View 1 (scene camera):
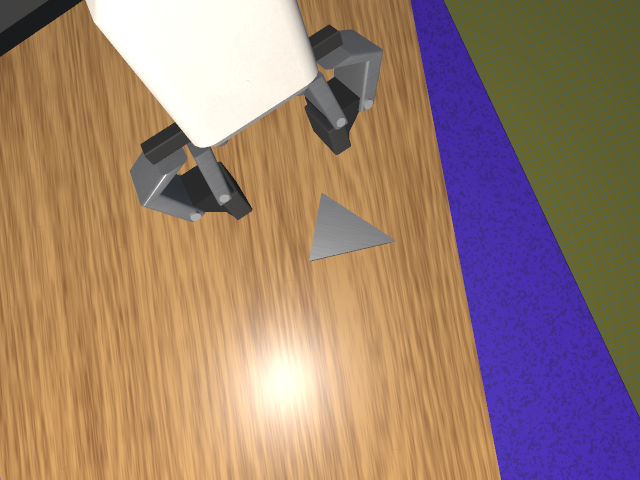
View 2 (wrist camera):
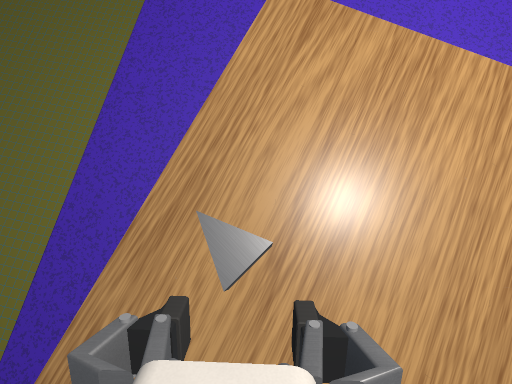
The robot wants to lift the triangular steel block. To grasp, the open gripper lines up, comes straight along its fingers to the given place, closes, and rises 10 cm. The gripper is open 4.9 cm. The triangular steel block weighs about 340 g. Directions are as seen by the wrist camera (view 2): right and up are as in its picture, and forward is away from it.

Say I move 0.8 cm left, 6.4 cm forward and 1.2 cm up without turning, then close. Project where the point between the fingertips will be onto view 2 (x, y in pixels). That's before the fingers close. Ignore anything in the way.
[234, 264]

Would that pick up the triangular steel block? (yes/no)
no

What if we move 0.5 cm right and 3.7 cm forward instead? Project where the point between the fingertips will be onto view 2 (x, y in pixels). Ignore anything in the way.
[252, 295]

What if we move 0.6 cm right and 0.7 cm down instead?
[253, 335]

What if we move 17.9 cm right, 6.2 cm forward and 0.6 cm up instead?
[508, 274]

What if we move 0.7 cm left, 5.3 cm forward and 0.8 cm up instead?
[234, 274]
